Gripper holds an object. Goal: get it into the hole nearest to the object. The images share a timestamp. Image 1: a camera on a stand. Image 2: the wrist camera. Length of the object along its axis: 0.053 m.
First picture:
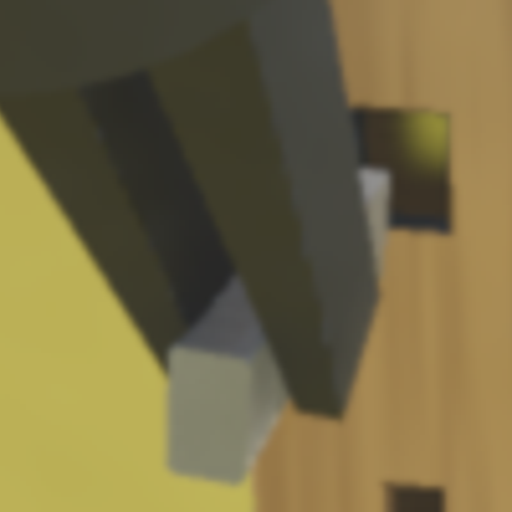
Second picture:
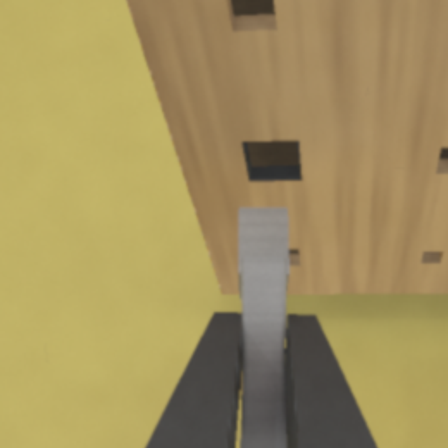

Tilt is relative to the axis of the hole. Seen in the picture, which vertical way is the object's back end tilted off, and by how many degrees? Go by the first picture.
Down, 3°
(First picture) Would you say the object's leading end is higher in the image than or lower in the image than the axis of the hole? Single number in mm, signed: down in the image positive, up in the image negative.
0.0
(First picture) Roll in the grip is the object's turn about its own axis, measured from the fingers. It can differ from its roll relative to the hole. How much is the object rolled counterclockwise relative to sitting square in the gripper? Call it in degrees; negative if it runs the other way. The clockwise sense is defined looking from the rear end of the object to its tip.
0
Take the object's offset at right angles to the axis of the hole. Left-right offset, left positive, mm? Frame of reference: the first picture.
1.8 mm
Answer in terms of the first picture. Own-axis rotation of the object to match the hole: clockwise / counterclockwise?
counterclockwise
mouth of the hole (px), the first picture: [402, 170]
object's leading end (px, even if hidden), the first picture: [347, 215]
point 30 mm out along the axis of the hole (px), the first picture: [321, 264]
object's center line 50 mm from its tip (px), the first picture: [215, 405]
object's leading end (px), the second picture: [263, 221]
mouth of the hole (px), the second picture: [273, 161]
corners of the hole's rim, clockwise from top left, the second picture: [243, 143], [296, 141], [300, 179], [250, 180]
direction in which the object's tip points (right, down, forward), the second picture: [0.01, -0.95, 0.31]
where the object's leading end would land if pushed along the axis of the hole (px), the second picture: [264, 161]
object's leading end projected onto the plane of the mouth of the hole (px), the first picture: [387, 168]
